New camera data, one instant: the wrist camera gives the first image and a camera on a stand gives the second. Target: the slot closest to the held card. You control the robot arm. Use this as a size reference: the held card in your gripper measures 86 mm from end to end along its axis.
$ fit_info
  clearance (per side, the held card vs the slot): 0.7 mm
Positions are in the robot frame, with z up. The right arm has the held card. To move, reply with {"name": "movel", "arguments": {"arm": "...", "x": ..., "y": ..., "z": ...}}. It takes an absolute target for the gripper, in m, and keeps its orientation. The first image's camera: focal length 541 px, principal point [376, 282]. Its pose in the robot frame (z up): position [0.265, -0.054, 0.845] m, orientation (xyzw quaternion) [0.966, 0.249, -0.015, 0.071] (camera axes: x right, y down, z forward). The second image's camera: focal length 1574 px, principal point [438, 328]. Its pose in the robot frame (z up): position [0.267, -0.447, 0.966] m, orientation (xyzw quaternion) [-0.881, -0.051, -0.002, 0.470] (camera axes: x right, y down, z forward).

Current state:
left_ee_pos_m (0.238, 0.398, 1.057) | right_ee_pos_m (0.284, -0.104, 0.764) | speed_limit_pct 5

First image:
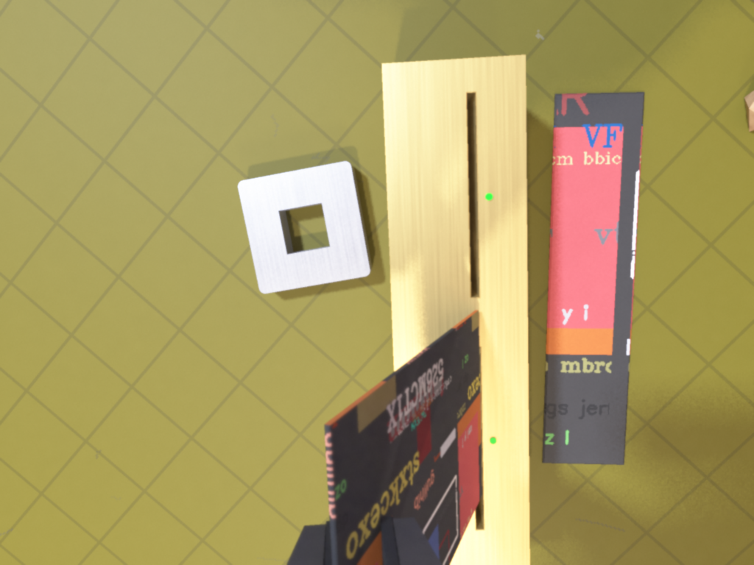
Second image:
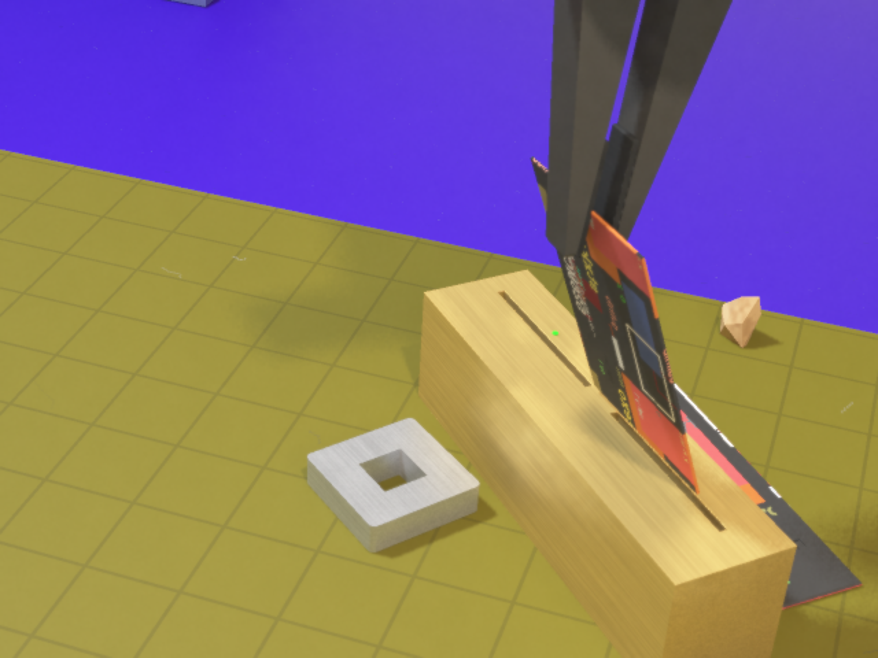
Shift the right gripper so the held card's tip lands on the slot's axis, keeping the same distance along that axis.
{"name": "movel", "arguments": {"arm": "right", "x": 0.290, "y": -0.114, "z": 0.764}}
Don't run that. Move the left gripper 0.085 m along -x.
{"name": "movel", "arguments": {"arm": "left", "x": 0.153, "y": 0.398, "z": 1.057}}
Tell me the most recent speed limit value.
5%
